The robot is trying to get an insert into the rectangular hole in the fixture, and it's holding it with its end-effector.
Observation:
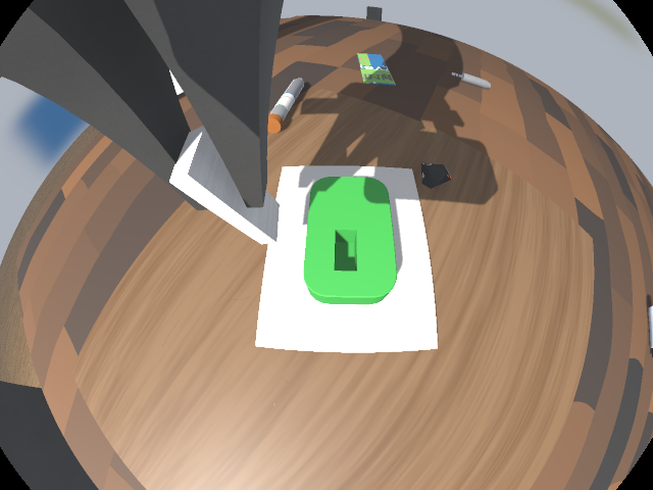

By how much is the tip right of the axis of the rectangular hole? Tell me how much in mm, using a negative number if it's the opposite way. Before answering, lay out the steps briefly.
Tip at (270, 223), rectangular hole at (345, 249)
Gap along the axis ≈ 10.4 mm
Pushed straight in, it lands at (276, 237)
Its miss has a component of 65.1 px left
Scale that way ≈ 2.55 px/mm
Offset = 65.1 / 2.55 = 25.5 mm
=> -25.5

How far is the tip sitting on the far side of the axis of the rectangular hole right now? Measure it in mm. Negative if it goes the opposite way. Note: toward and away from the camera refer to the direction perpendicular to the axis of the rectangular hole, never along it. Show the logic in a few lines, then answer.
Tip at (270, 223), rectangular hole at (345, 249)
Gap along the axis ≈ 10.4 mm
Pushed straight in, it lands at (276, 237)
Its miss has a component of 27.4 px away from the camera
Scale that way ≈ 2.27 px/mm
Offset = 27.4 / 2.27 = 12.1 mm
=> 12.1

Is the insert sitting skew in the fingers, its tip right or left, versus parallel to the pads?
right

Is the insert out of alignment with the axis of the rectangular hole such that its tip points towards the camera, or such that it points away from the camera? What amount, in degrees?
4 degrees away

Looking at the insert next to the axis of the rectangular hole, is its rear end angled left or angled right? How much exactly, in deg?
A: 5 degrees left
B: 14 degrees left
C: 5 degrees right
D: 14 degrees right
B

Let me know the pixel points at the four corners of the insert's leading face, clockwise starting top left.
(264, 207), (279, 204), (276, 242), (261, 244)

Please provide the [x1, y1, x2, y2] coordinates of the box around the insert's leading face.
[261, 204, 279, 244]

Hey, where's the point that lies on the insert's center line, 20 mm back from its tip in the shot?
(240, 198)

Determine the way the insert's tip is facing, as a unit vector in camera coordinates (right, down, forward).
[0.27, 0.31, 0.91]

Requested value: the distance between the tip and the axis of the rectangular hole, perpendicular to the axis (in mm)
28.2
